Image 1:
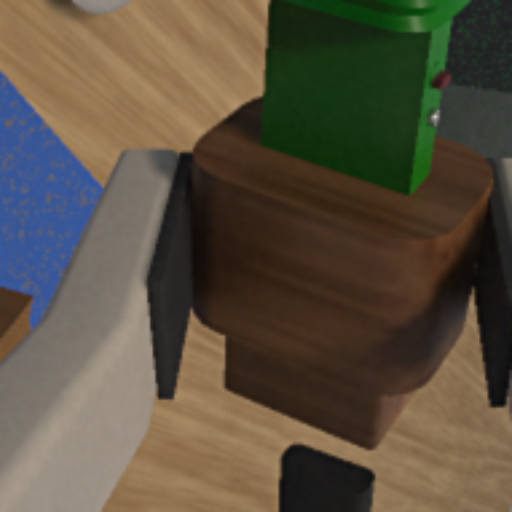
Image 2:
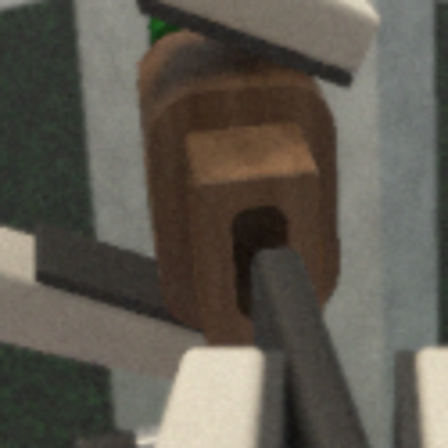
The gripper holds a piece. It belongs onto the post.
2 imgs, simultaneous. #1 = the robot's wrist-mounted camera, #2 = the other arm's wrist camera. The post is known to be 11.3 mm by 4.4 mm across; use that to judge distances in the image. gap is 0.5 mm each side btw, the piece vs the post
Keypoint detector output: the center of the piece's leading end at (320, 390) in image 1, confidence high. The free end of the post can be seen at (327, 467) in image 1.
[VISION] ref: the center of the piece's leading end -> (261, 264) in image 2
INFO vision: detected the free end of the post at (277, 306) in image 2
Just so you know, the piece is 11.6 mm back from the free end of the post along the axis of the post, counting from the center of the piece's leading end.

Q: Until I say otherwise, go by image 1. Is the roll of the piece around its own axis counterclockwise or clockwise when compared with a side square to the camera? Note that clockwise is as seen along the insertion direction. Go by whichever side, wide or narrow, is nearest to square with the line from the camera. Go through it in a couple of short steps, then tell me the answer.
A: Across its leading end, its midline runs from (247, 360) to (396, 421)
Square to the camera, that would run from (236, 381) to (403, 398)
So it's rolled about 24° clockwise
So: clockwise
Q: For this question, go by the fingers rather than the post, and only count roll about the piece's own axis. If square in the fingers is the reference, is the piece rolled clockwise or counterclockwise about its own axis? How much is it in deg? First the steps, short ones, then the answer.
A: Across its leading end, its midline runs from (247, 360) to (396, 421)
Square in the fingers, that would run from (236, 384) to (403, 396)
So it's rolled about 26° clockwise
So: 26 degrees clockwise
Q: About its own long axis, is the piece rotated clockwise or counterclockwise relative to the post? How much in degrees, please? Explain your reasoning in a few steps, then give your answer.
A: Across its leading end, its midline runs from (247, 360) to (396, 421)
Matched to the post, that would run from (246, 361) to (397, 419)
So it's rolled about 2° clockwise
So: 2 degrees clockwise
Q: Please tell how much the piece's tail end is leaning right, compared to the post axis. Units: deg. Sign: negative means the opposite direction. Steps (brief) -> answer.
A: Leading end at (320, 390)
30 mm back along its center line: (344, 158)
If it were straight, that would be at (332, 155)
The difference has a component of 11.7 px right
At about 10.5 px/mm, that's 11.7 / 10.5 = 1.1 mm
Its tail end leans asin(1.1 / 30) = 2° that way, so its leading end points left
So: +2
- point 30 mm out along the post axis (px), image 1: (339, 259)
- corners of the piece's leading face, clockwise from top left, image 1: (273, 332), (417, 390), (372, 454), (220, 390)
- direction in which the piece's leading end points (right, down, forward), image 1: [-0.08, 0.83, 0.56]
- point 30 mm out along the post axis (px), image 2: (237, 177)
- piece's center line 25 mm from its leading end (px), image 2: (231, 158)
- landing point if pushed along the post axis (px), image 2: (279, 321)
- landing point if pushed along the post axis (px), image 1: (316, 463)
